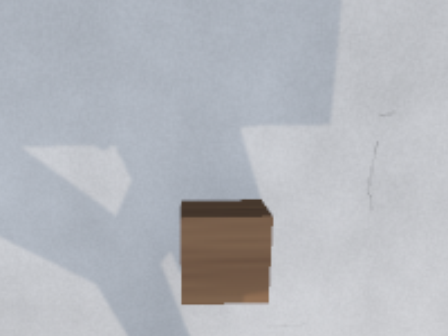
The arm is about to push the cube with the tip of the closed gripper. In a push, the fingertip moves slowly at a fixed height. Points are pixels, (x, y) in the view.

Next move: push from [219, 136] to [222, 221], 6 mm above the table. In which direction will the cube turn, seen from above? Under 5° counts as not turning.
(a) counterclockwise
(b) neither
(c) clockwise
b
